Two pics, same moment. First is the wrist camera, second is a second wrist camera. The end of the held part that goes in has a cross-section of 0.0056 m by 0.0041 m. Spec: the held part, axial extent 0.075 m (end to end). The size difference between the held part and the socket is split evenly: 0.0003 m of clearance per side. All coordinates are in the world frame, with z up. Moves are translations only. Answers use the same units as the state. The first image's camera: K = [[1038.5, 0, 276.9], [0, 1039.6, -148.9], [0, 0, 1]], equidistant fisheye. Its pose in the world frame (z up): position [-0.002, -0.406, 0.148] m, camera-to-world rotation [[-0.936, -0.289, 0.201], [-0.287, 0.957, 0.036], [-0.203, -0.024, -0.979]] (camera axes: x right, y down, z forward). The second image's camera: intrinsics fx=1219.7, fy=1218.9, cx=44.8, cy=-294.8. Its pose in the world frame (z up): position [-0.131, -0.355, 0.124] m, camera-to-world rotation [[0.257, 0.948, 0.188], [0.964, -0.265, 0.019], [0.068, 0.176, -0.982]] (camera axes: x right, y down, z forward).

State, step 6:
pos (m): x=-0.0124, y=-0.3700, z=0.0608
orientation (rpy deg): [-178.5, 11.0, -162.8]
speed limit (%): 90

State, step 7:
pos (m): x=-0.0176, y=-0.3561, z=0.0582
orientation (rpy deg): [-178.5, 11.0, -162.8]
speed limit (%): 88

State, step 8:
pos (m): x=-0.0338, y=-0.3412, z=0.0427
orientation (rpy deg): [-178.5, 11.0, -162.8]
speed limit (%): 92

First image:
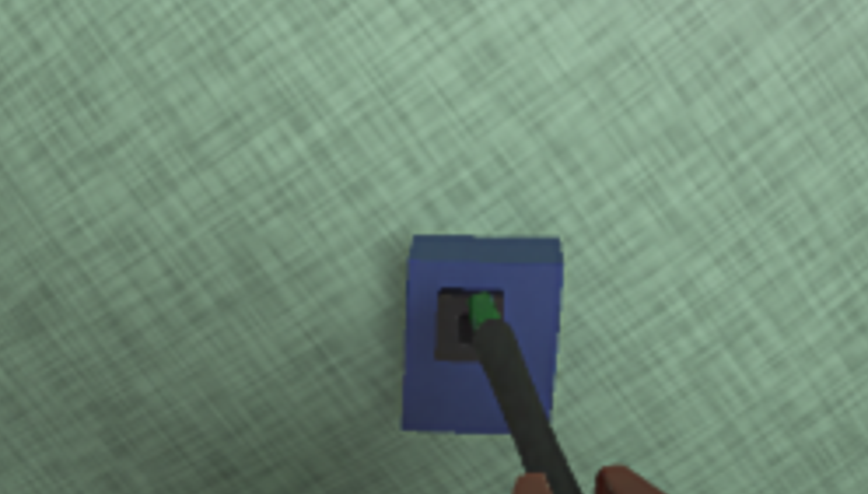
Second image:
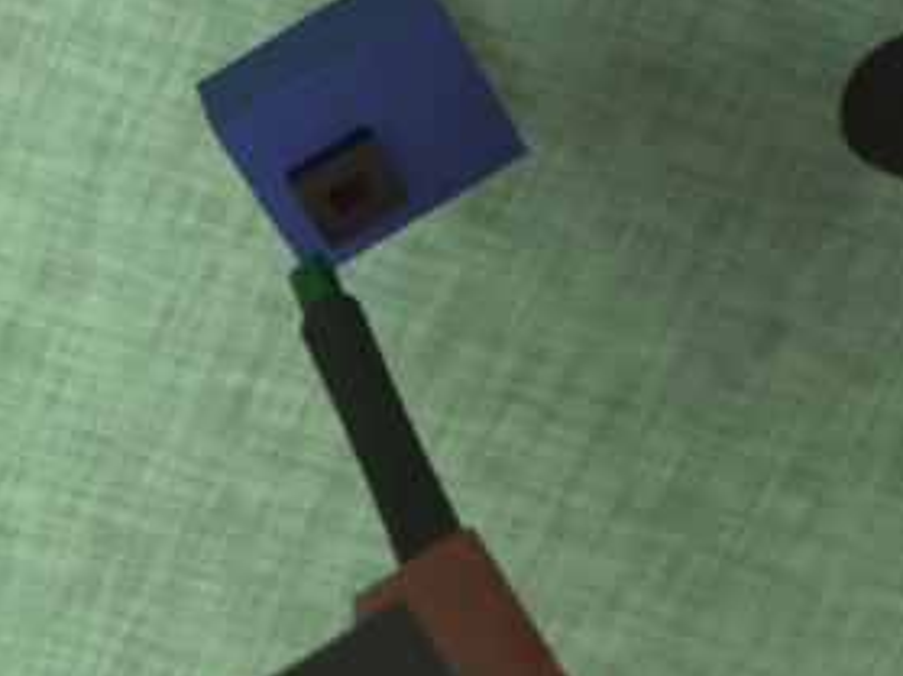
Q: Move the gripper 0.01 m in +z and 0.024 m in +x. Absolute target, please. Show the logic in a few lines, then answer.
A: Now at x=-0.0338, y=-0.3412, z=0.0427
Move by x=0.0240, y=0.0000, z=0.0100
x: -0.0338 + 0.0240 = -0.0098
y: -0.3412 + 0.0000 = -0.3412
z: 0.0427 + 0.0100 = 0.0527
Answer: x=-0.0098, y=-0.3412, z=0.0527
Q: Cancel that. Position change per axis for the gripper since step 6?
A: x=-0.0214, y=0.0288, z=-0.0181
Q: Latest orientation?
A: [-178.5, 11.0, -162.8]
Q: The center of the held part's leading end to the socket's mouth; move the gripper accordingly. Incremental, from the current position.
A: x=-0.0011, y=0.0096, z=-0.0118
